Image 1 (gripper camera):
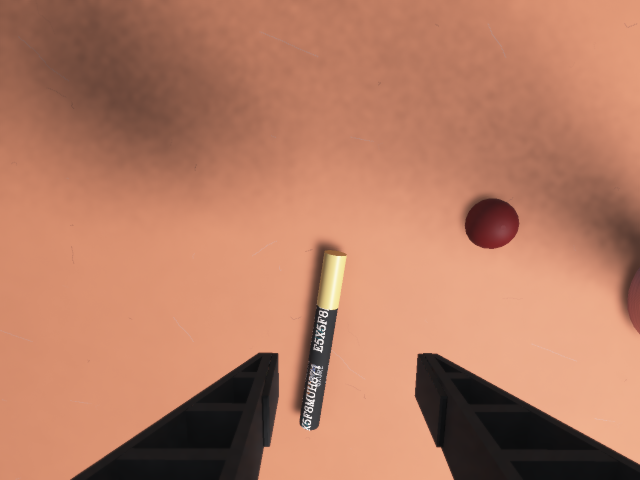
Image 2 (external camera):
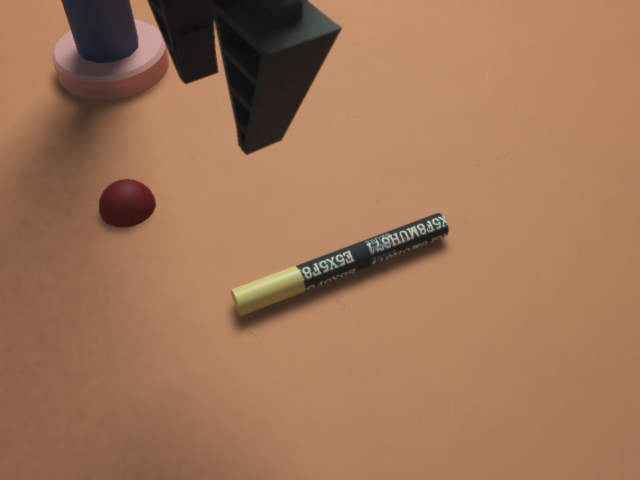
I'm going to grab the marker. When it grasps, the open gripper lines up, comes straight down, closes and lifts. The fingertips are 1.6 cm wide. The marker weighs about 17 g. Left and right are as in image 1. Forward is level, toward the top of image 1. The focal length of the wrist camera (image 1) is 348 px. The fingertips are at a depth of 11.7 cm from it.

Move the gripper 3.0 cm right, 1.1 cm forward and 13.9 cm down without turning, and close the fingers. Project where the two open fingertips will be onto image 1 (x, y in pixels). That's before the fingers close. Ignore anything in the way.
[342, 249] and [405, 249]

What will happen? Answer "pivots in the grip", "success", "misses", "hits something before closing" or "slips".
hits something before closing

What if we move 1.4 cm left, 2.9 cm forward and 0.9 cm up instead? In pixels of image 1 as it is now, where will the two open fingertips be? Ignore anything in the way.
[225, 300] and [380, 301]

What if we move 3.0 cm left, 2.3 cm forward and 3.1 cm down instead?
[213, 279] and [325, 280]
